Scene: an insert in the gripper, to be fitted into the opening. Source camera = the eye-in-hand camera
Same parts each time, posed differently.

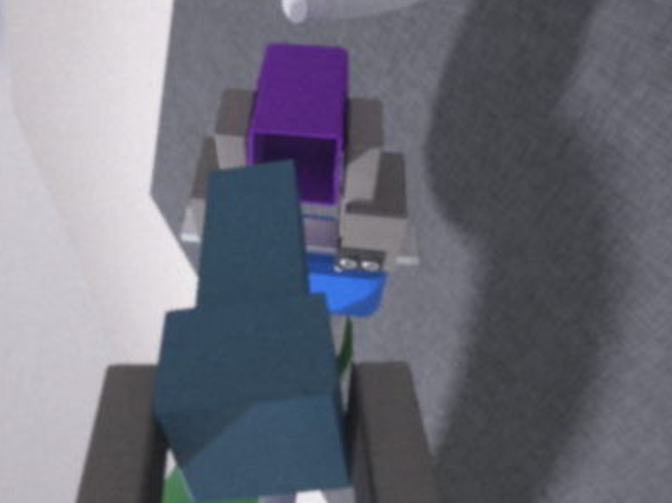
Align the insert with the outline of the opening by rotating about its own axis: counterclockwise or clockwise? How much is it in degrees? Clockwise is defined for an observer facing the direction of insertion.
Clockwise, 9.4 degrees
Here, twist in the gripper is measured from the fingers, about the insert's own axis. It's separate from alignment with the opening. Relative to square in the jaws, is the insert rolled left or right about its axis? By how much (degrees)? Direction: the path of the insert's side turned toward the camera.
Left, 9.4 degrees
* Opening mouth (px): (294, 168)
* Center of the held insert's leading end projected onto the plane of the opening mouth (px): (264, 164)

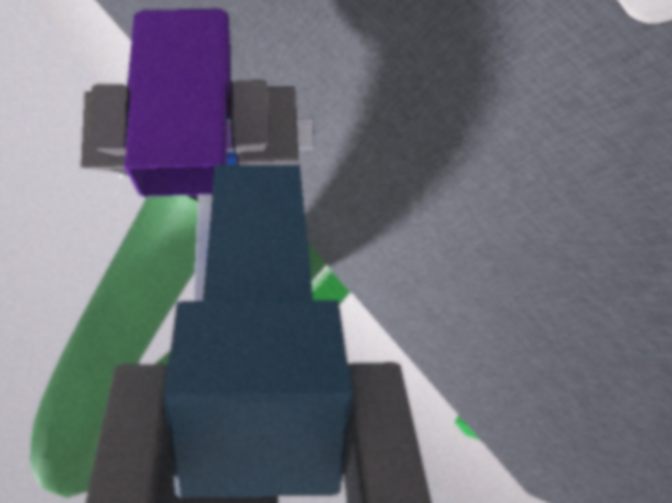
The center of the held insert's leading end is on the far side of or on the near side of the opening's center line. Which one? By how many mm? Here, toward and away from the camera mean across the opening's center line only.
Near side, 4 mm
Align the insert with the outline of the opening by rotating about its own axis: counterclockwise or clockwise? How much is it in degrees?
0.0 degrees
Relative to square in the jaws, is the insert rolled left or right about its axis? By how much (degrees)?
0.0 degrees
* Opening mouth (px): (178, 181)
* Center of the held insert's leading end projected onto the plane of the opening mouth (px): (257, 175)

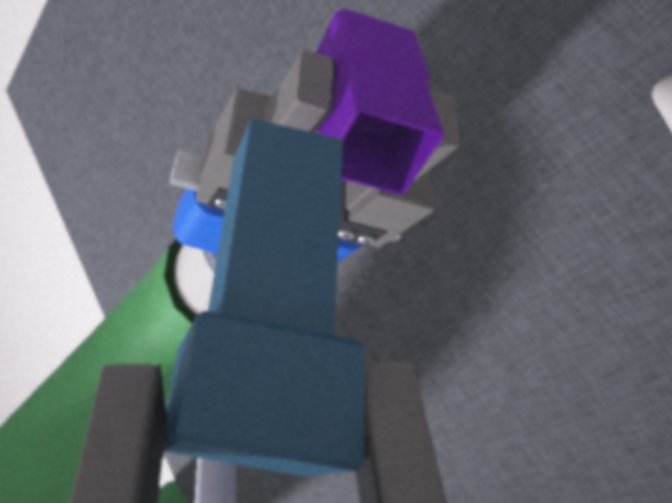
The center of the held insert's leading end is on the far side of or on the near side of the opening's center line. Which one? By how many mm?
Near side, 16 mm
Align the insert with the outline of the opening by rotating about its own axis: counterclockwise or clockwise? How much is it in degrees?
Clockwise, 5.2 degrees
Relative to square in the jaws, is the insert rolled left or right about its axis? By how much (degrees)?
Right, 12.7 degrees
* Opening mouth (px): (381, 154)
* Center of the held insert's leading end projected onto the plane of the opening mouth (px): (284, 119)
